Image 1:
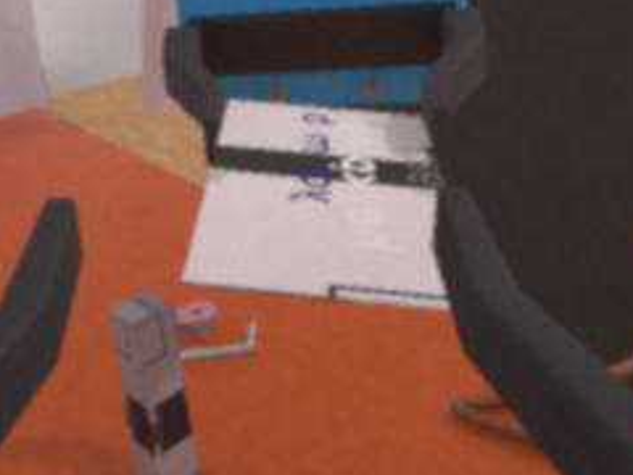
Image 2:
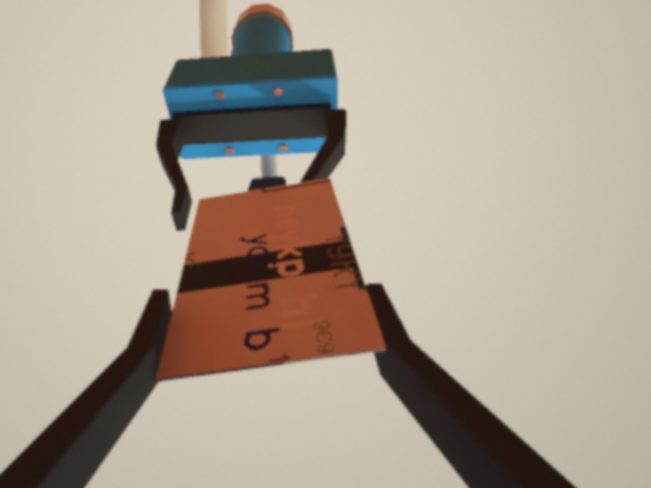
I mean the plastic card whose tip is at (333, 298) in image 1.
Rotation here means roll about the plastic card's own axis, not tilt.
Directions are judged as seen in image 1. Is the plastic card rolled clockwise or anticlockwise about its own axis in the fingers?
Clockwise
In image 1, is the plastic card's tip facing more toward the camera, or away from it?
Toward
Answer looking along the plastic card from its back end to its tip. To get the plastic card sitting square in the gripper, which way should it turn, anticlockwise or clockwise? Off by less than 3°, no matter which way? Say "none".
Clockwise
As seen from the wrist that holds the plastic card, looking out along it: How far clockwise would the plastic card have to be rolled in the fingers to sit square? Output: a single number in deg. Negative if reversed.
9
